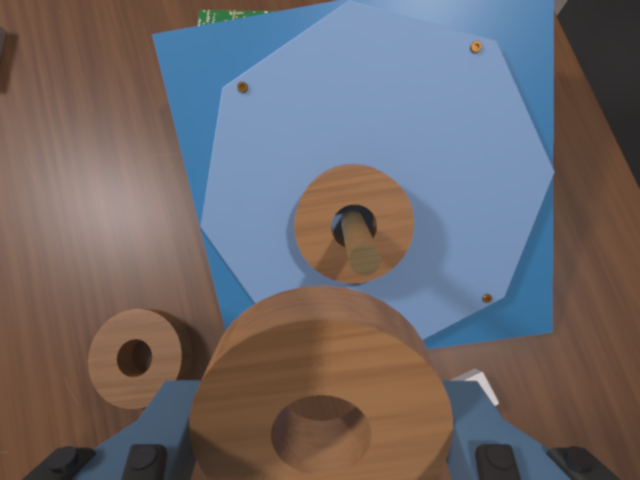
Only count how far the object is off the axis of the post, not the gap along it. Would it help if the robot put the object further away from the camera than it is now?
No

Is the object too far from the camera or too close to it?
Too far from the camera, by 18.6 mm.

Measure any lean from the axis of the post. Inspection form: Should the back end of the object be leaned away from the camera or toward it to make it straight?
The back end should be leaned 3° toward the camera.

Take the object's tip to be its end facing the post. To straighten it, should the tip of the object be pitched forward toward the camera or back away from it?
The tip should be pitched back away from the camera.

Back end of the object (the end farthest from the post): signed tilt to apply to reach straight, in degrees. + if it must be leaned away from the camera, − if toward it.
-3°

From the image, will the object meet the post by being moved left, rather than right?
No

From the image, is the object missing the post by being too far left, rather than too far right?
Yes

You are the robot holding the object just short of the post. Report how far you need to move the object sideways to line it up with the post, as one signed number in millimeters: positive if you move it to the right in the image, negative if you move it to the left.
+17.2 mm
